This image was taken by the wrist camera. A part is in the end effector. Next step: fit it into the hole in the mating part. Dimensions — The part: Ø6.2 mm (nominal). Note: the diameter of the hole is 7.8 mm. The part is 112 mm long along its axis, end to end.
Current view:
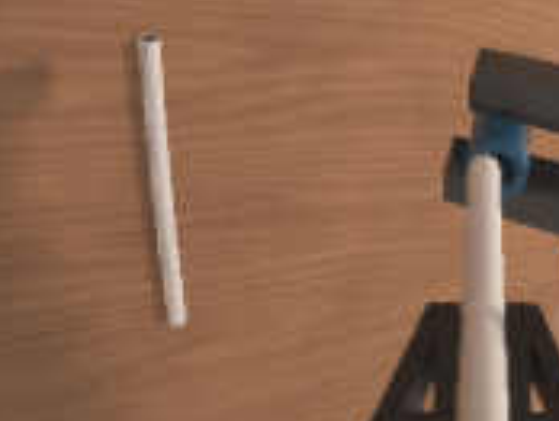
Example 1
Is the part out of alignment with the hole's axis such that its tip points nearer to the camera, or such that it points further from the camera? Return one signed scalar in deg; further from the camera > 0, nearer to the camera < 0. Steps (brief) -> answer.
Tip at [483, 169]
50 mm back along its center line: [483, 281]
If it were straight, that would be at [465, 298]
The difference has a component of 19.4 px nearer to the camera
At about 5.44 px/mm, that's 19.4 / 5.44 = 3.6 mm
Its back end leans asin(3.6 / 50) = 4° that way, so its tip points further from the camera
Answer: 4
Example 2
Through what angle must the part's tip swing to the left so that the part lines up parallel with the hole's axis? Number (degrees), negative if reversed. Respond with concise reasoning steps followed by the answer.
Tip at [483, 169]
50 mm back along its center line: [483, 281]
If it were straight, that would be at [465, 298]
The difference has a component of 15.4 px to the right
At about 6.39 px/mm, that's 15.4 / 6.39 = 2.4 mm
Its back end leans asin(2.4 / 50) = 3° that way, so its tip points to the left
Answer: -3
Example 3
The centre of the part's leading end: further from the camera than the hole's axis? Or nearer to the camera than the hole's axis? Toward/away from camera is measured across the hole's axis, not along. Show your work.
Tip at [483, 169], hole at [496, 171]
Gap along the axis ≈ 7.9 mm
Pushed straight in, it lands at [485, 154]
Its miss has a component of 15.9 px nearer to the camera
Scale that way ≈ 4.34 px/mm
Offset = 15.9 / 4.34 = 3.7 mm
Answer: Nearer
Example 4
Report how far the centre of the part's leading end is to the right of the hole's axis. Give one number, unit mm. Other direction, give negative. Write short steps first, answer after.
Tip at [483, 169], hole at [496, 171]
Gap along the axis ≈ 7.9 mm
Pushed straight in, it lands at [485, 154]
Its miss has a component of 12.4 px to the left
Scale that way ≈ 4.74 px/mm
Offset = 12.4 / 4.74 = 2.6 mm
Answer: -2.6
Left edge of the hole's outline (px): [477, 169]
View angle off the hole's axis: 24 degrees
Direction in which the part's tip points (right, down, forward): [-0.01, -0.33, 0.94]
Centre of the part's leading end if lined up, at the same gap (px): [494, 187]
